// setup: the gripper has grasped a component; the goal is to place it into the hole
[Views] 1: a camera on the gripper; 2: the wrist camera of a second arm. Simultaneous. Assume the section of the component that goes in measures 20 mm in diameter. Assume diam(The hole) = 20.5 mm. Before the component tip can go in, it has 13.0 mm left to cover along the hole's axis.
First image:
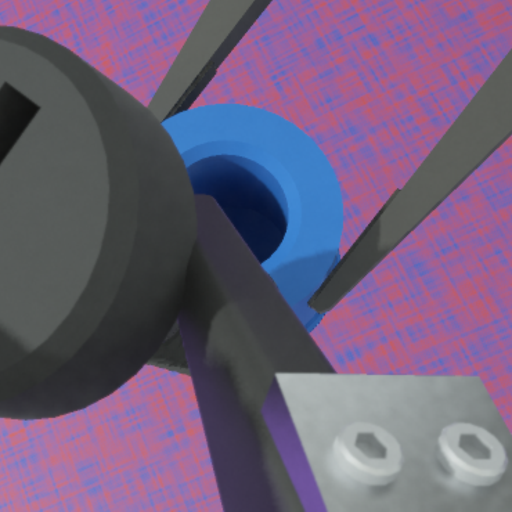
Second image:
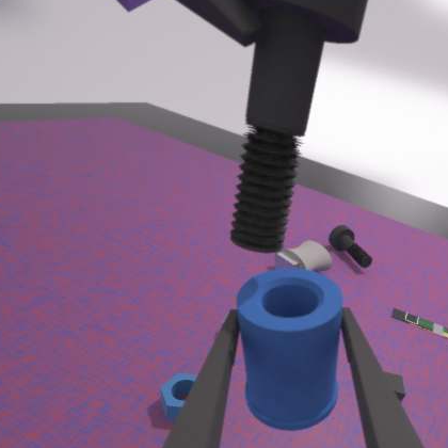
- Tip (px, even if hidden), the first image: (223, 316)
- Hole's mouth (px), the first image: (225, 210)
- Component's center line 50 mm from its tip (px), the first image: (87, 262)
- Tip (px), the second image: (256, 243)
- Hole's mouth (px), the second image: (290, 296)
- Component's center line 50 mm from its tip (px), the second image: (282, 86)
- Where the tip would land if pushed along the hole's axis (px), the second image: (259, 273)
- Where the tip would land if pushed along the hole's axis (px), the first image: (226, 325)

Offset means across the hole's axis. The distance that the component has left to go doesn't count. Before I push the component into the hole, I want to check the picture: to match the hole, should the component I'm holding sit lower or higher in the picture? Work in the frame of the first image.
higher

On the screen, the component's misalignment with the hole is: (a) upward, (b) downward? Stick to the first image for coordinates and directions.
(b) downward

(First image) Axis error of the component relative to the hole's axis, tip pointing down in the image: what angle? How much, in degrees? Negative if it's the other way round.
1

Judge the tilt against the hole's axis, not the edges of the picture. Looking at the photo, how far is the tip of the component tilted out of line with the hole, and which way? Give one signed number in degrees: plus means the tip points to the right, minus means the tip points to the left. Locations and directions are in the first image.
16°
